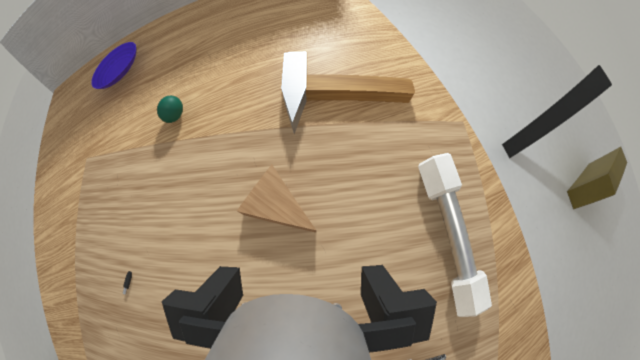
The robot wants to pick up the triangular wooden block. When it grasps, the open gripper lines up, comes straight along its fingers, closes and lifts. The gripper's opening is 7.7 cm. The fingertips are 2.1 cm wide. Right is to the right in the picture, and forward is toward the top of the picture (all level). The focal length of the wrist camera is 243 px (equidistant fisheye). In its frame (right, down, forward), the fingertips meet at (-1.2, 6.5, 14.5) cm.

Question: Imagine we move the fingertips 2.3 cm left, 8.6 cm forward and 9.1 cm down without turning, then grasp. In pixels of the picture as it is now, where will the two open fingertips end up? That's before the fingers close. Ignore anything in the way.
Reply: (250, 190) and (321, 189)

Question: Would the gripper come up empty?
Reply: Yes.

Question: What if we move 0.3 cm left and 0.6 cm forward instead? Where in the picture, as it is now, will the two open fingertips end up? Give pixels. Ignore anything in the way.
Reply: (238, 271) and (356, 271)

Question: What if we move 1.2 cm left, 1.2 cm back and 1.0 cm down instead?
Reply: (229, 294) and (340, 296)
